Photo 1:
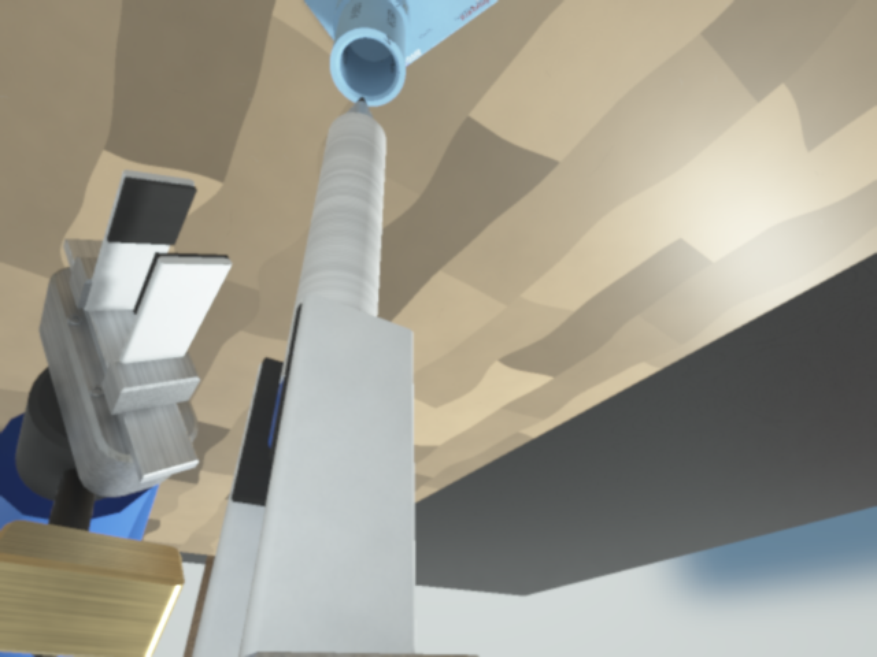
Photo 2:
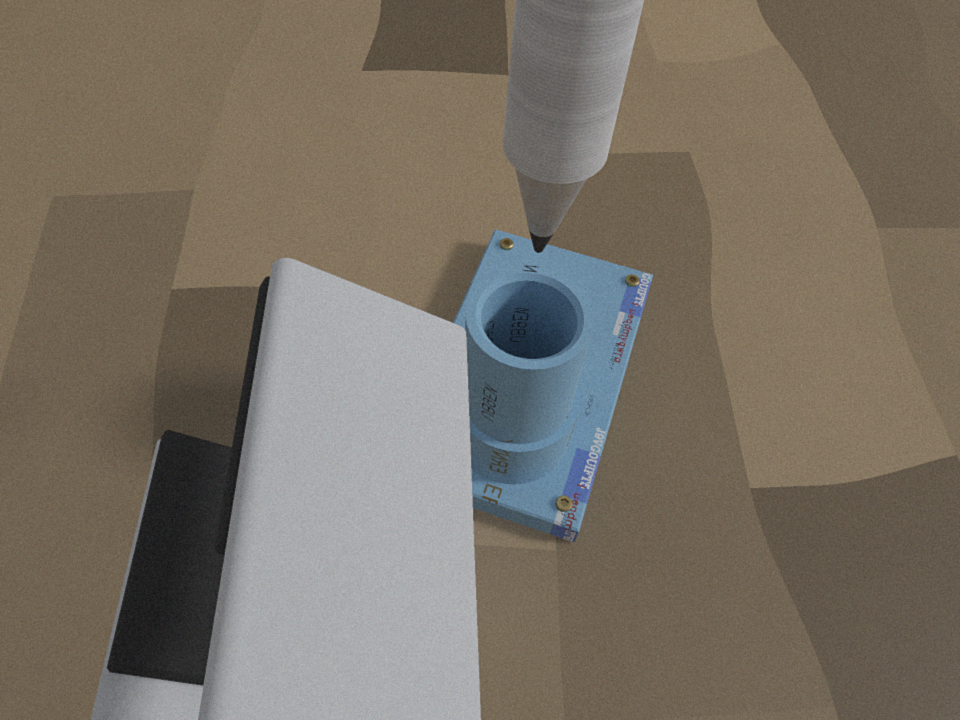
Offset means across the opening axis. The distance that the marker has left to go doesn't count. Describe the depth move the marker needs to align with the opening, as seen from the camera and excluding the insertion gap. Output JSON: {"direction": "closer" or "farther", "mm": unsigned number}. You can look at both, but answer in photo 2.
{"direction": "farther", "mm": 0.7}
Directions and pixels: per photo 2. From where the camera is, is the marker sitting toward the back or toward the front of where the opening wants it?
front
